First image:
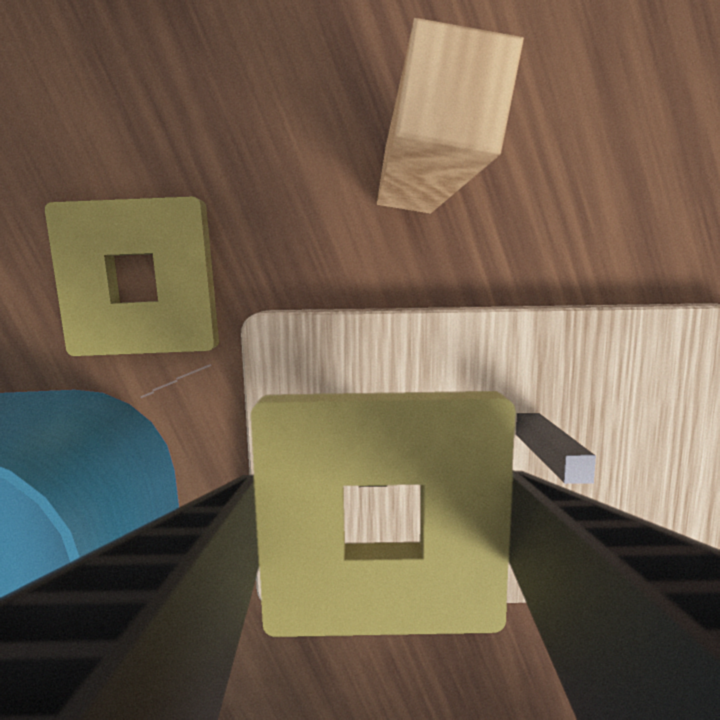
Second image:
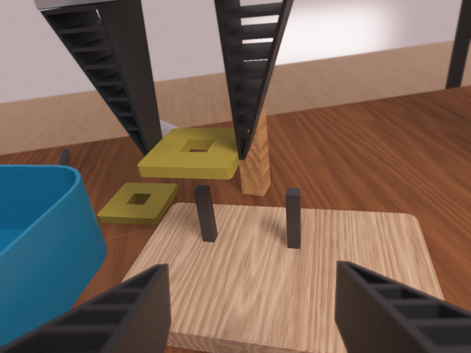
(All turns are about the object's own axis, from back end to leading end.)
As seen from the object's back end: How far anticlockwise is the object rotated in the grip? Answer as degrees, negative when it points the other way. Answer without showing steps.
0
